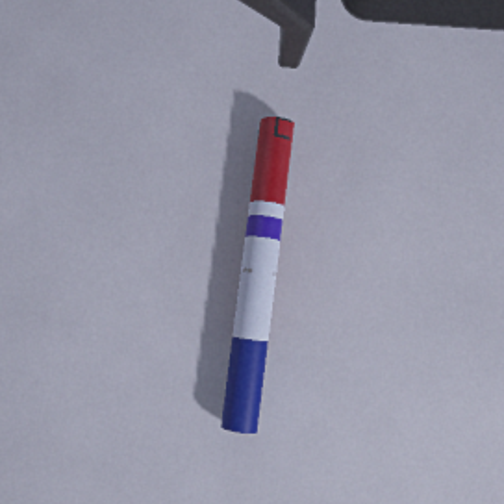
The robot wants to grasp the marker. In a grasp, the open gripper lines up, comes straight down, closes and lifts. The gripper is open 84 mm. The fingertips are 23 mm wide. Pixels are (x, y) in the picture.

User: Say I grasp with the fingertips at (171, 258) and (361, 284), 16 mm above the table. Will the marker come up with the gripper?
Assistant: No.
